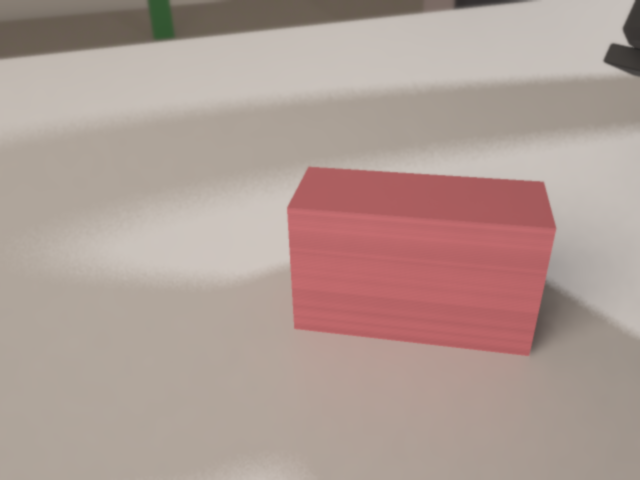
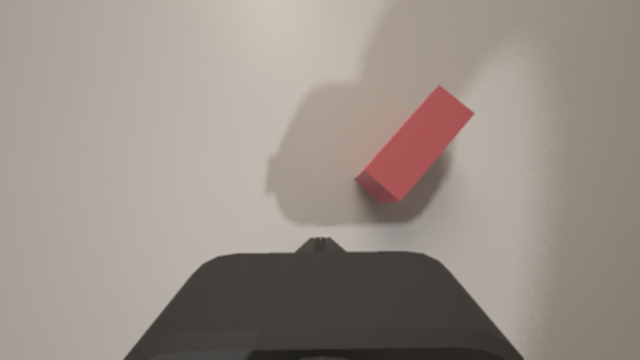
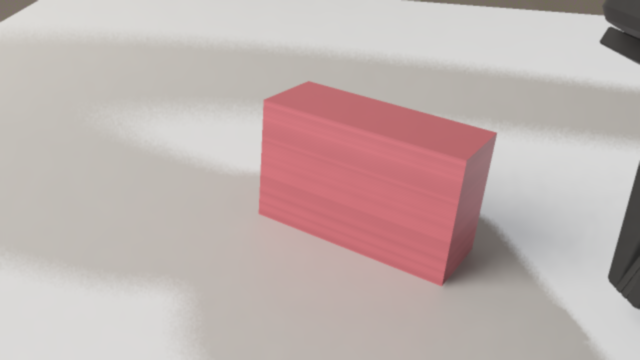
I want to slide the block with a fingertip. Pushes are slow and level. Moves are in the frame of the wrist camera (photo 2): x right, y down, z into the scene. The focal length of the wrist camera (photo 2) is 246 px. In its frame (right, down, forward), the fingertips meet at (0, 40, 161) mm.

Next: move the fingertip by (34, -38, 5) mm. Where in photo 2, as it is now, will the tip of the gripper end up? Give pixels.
(370, 183)

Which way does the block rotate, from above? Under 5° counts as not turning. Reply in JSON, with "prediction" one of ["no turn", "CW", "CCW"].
{"prediction": "no turn"}
